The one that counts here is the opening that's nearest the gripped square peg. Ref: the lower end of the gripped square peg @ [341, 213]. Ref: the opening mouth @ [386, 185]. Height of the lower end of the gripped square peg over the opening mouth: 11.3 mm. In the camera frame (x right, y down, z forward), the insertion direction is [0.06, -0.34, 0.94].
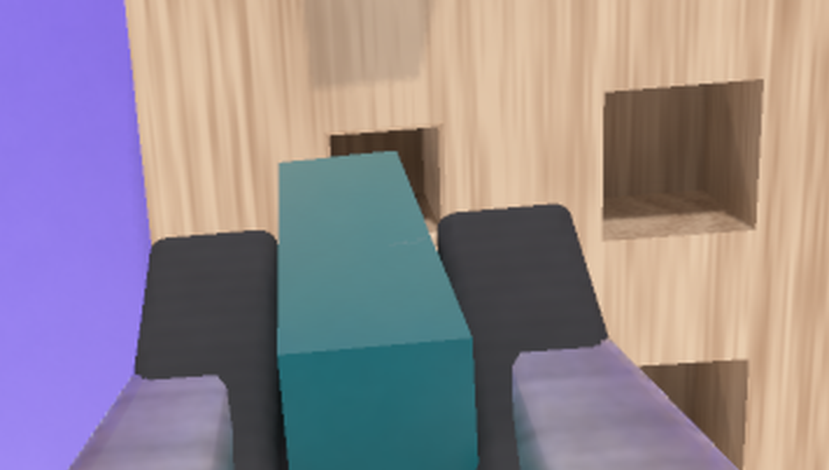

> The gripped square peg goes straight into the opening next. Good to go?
No. Shift the gripped square peg 4.3 mm right. Then guide it straight in.
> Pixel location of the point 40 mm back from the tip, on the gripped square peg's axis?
[376, 412]
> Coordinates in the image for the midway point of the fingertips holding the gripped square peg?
[362, 311]
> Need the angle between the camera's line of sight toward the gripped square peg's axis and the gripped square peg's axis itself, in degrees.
15°
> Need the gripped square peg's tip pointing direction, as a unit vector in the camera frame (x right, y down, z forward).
[0.06, -0.34, 0.94]
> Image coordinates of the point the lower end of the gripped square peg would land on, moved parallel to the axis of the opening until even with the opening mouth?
[336, 180]
